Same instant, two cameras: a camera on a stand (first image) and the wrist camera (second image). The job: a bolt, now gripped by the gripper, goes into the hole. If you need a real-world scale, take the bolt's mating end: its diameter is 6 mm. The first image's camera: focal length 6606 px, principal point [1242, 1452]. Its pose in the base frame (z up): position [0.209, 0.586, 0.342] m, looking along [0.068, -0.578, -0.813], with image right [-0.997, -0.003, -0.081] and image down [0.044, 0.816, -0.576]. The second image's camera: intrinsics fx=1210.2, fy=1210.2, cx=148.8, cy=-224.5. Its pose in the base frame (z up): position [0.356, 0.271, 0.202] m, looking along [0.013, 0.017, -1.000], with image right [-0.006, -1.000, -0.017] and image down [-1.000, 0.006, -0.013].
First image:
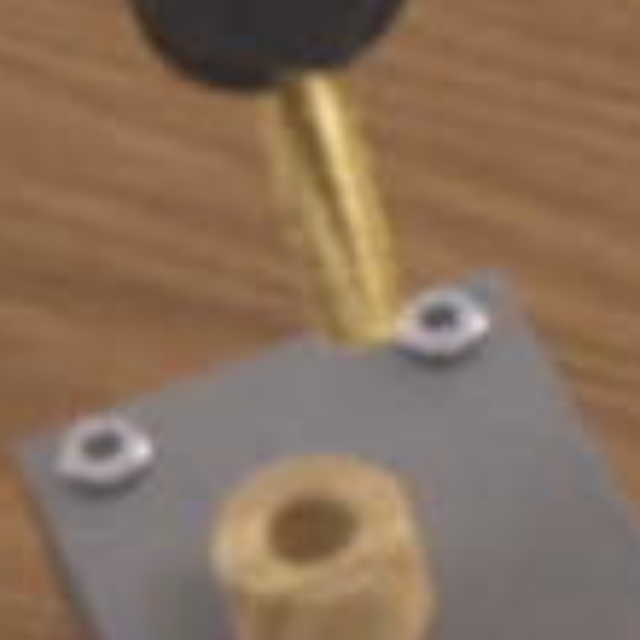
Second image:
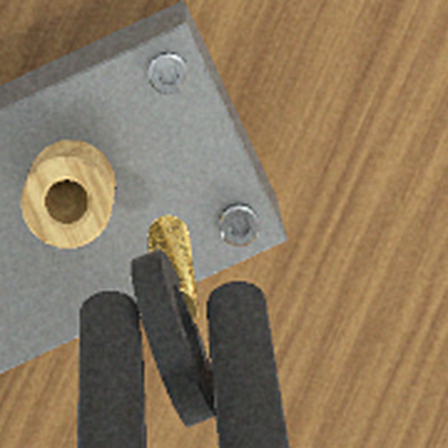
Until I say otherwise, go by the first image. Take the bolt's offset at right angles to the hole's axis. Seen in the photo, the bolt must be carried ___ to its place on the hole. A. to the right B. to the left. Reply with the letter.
B
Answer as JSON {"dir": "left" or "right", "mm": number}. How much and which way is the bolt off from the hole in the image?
{"dir": "right", "mm": 7.0}
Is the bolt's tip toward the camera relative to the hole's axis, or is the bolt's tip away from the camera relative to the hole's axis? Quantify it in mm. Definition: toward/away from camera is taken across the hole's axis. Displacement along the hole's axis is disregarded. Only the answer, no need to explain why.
away, 13.1 mm
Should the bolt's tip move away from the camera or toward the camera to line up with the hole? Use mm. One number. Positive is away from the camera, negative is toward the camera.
-13.1
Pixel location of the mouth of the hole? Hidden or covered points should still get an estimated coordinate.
[307, 525]
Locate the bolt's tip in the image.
[361, 320]
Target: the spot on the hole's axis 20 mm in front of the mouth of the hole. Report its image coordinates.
[245, 307]
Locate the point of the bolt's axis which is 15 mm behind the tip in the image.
[317, 150]
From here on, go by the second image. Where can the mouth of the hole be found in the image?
[66, 203]
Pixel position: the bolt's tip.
[168, 235]
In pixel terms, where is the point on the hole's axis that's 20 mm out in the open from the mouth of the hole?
[52, 256]
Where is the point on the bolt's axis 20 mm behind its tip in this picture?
[172, 295]
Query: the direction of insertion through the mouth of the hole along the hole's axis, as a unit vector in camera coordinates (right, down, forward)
[0.02, 0.01, 1.00]
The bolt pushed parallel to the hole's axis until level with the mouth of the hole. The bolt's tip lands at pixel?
[168, 225]
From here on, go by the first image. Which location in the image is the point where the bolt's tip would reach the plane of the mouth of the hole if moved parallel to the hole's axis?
[372, 363]
